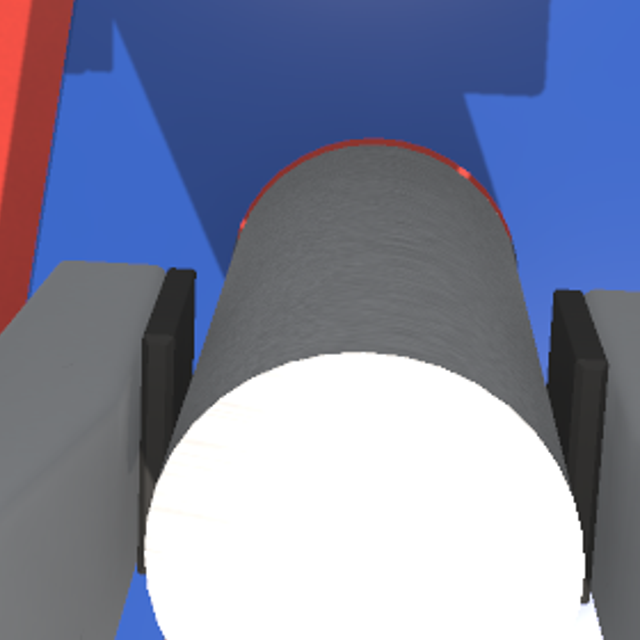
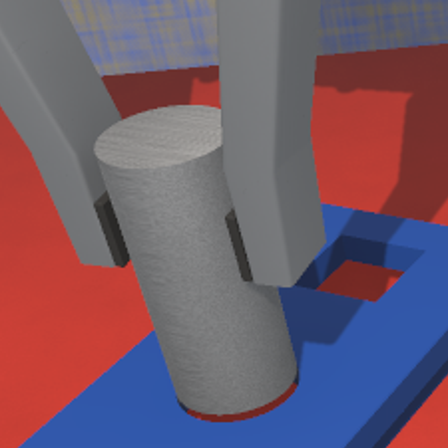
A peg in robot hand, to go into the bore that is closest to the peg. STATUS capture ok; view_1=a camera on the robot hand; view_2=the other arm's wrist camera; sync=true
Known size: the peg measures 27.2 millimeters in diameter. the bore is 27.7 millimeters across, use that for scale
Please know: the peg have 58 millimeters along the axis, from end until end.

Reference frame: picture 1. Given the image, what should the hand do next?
It's lined up and straight, so guide it straight in.

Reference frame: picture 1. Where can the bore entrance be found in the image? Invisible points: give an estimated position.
[373, 278]

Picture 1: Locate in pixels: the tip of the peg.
[373, 283]

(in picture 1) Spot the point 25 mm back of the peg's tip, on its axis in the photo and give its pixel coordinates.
[369, 375]

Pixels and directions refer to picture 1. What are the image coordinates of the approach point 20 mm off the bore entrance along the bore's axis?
[373, 348]

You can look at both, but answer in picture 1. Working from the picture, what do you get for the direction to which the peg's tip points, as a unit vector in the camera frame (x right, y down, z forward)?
[0.08, -0.17, 0.98]

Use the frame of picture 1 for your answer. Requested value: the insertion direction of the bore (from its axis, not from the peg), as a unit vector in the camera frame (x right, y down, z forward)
[0.07, -0.17, 0.98]

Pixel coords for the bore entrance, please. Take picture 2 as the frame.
[238, 384]

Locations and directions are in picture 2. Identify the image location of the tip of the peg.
[236, 377]

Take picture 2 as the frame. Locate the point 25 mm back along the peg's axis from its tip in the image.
[208, 281]

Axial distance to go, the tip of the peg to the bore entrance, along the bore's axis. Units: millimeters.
1.8 mm

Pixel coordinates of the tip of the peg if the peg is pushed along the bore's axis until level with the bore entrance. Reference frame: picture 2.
[238, 384]

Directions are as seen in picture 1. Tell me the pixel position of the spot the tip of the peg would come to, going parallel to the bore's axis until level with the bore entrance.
[373, 277]

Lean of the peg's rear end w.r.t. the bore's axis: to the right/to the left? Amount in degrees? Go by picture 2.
Left, 1°

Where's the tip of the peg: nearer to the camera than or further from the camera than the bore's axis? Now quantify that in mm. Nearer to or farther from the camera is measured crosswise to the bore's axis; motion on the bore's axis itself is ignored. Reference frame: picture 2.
0.0 mm
